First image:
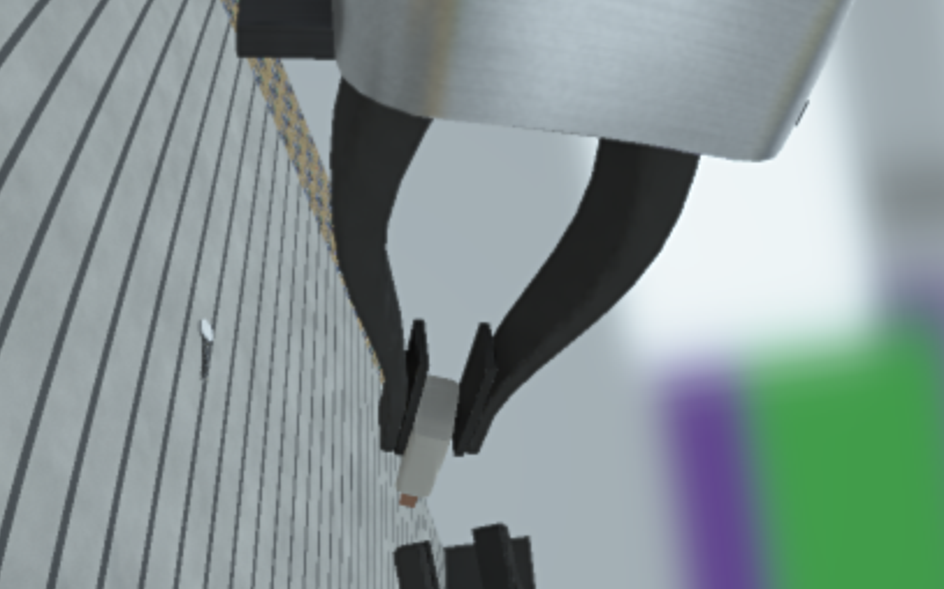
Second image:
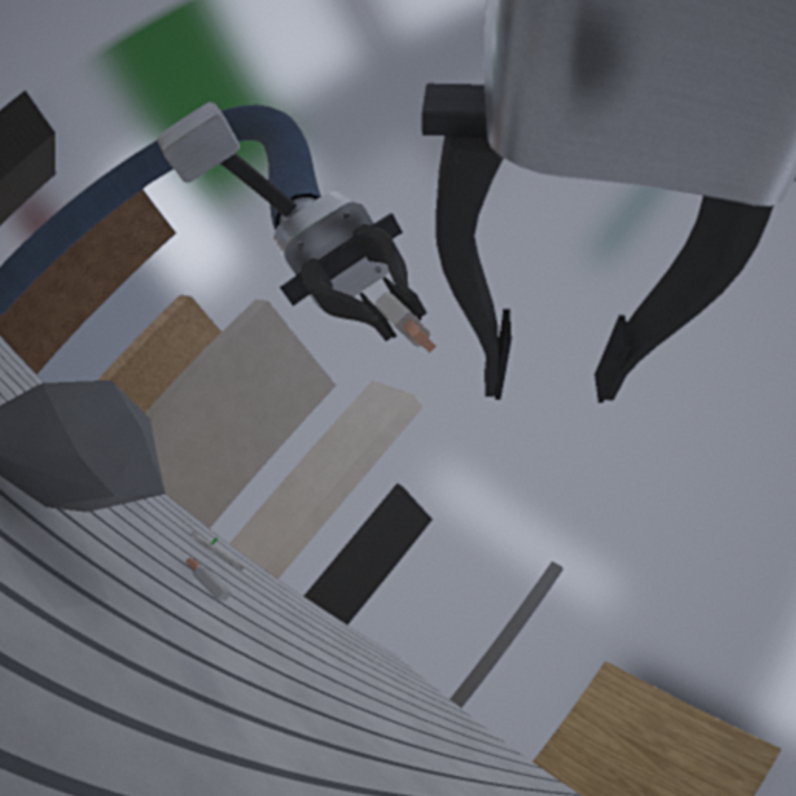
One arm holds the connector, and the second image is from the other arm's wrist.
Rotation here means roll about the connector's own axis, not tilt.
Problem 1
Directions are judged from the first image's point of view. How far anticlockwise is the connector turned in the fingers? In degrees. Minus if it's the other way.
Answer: -13
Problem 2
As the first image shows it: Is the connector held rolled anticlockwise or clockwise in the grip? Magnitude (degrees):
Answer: Clockwise, 13°
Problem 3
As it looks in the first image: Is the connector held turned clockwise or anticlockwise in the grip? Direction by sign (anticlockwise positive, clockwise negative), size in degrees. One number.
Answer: -13
